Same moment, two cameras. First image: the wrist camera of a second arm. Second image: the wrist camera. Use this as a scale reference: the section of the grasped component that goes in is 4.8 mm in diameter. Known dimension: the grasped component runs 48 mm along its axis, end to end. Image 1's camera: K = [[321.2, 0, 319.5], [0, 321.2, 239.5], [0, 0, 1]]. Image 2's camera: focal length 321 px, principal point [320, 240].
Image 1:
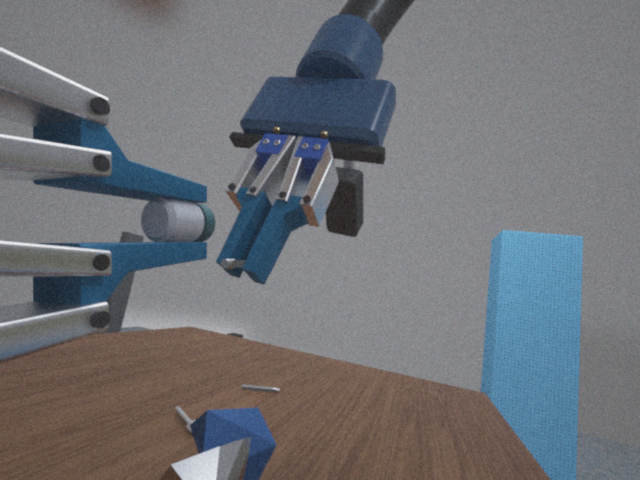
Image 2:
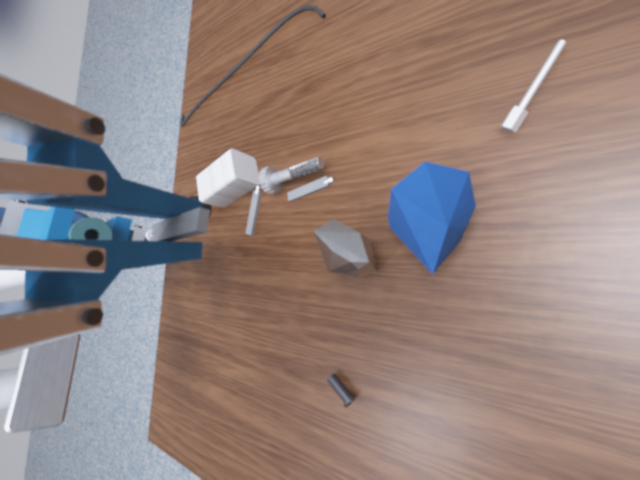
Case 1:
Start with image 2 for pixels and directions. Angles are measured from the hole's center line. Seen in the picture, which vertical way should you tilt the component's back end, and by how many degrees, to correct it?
Down, 3°
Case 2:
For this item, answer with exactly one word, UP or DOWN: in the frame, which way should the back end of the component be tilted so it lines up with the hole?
DOWN
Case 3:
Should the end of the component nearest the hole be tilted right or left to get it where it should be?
right
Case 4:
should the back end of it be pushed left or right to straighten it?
left
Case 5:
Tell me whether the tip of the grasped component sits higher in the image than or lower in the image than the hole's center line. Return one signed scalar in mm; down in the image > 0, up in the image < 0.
+1
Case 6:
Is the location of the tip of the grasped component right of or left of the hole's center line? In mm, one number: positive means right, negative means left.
+19
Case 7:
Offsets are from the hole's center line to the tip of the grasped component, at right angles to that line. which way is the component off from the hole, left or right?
right
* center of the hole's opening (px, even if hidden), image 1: [199, 223]
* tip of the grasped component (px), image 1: [224, 263]
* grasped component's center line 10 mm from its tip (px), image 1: [234, 263]
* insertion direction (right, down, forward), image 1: [-0.31, 0.00, -0.95]
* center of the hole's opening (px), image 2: [92, 235]
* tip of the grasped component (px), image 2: [151, 235]
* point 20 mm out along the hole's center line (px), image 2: [99, 232]
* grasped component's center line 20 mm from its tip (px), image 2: [169, 230]
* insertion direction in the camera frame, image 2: [-0.67, 0.05, 0.74]
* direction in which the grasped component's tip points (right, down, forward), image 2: [-0.72, 0.10, 0.68]
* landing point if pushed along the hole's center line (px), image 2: [139, 238]
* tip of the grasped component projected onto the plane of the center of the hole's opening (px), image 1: [194, 267]
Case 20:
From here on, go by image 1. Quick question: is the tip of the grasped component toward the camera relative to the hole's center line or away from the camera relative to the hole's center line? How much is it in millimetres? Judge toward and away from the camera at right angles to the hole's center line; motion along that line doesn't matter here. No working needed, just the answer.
3 mm away
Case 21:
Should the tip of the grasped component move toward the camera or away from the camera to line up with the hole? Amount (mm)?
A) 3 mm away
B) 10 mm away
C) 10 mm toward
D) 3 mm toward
D
